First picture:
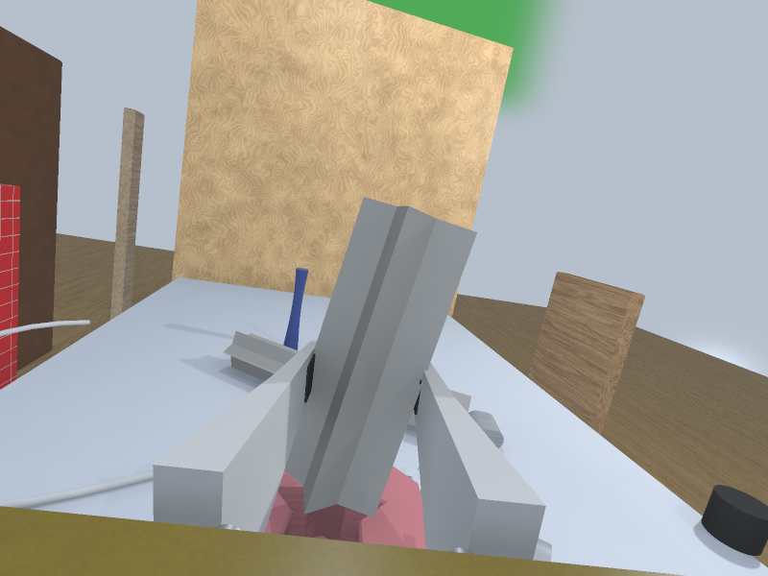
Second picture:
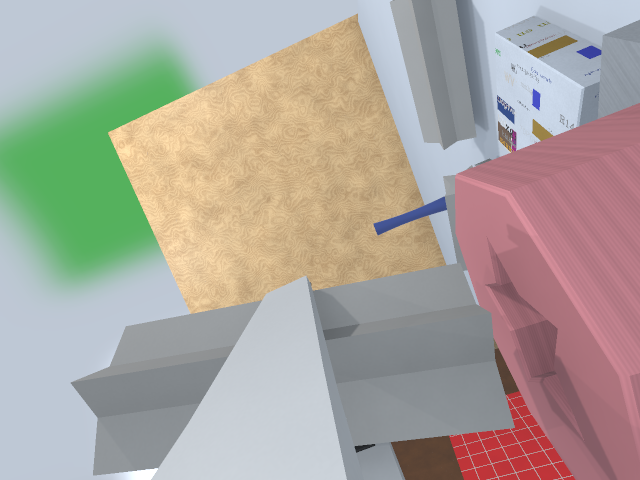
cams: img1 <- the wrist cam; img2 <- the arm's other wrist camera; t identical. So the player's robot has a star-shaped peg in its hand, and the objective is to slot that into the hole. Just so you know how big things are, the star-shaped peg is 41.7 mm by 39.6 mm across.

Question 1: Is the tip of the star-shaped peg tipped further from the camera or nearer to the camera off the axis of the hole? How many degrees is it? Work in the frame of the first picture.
nearer, 4 degrees

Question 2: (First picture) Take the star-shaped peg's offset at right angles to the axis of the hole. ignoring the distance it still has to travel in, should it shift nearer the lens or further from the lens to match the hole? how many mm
nearer the lens, 1 mm

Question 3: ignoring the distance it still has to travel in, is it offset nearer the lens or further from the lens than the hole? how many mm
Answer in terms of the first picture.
further from the lens, 1 mm

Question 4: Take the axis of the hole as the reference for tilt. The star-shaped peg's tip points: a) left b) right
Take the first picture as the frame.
a

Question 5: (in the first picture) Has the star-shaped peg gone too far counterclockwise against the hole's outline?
Yes

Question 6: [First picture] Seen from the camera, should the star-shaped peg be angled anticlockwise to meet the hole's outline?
No
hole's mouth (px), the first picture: [327, 506]
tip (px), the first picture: [331, 481]
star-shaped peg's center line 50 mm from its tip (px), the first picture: [371, 363]
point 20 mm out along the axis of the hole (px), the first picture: [335, 461]
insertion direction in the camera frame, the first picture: [-0.19, 0.97, 0.18]
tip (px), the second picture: [481, 343]
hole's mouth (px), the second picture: [522, 330]
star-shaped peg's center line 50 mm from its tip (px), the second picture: [300, 370]
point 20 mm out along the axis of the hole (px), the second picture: [446, 354]
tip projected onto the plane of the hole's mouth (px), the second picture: [521, 330]
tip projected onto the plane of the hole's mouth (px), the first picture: [326, 504]
